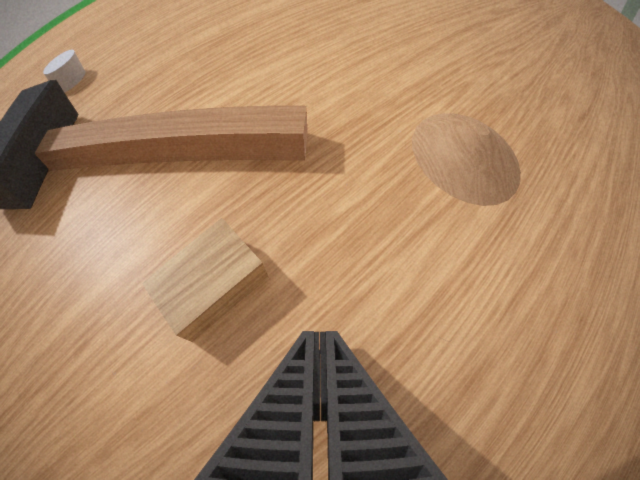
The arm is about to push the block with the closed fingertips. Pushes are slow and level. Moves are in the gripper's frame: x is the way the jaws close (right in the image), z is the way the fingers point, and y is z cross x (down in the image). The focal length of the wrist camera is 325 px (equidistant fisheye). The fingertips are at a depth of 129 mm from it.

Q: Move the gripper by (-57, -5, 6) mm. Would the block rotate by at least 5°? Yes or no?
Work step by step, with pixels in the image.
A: The push goes from (319, 341) to (190, 319).
In the image, it goes mostly left.
The center of mass is at (205, 280).
The push's line passes below the center of mass.
Pushing left, below the center of mass, turns it clockwise.
Answer: Yes

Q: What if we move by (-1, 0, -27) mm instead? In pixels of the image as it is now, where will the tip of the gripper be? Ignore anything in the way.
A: (316, 392)
